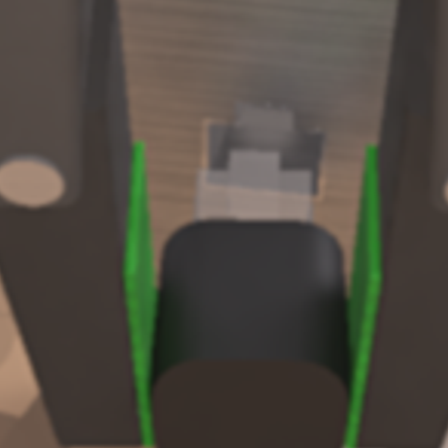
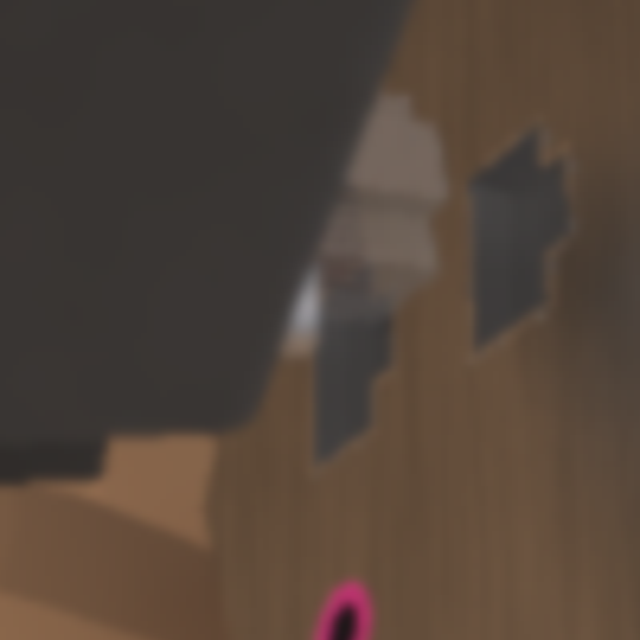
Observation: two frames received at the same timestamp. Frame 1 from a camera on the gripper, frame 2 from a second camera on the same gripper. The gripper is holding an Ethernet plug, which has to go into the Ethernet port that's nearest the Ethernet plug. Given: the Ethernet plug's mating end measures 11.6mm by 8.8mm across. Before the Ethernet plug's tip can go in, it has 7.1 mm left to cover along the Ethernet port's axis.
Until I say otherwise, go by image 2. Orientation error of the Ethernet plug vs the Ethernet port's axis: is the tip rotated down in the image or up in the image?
up
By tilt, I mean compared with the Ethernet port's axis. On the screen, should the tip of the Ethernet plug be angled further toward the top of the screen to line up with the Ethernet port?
No
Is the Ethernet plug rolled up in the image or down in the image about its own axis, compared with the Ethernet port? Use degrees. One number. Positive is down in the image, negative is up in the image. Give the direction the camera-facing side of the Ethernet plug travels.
-1.4
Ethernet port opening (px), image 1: [263, 159]
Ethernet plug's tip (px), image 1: [253, 196]
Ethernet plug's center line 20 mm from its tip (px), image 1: [251, 310]
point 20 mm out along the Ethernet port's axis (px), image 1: [234, 252]
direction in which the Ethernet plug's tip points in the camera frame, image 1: [0.03, -0.67, 0.74]
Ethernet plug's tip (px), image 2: [397, 211]
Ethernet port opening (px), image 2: [507, 239]
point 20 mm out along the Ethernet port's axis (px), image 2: [209, 142]
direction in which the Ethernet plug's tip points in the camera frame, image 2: [0.94, 0.11, 0.31]
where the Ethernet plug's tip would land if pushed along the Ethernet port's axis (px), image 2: [500, 244]
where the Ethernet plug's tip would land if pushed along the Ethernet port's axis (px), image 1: [263, 165]
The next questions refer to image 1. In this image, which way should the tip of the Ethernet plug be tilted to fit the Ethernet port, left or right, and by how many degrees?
Right, 8.6 degrees
